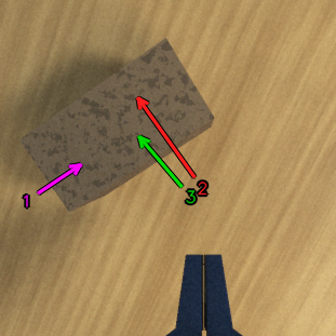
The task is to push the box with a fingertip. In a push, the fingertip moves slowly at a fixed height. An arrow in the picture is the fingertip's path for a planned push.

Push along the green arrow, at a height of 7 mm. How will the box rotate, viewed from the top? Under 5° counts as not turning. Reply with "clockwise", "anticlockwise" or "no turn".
no turn
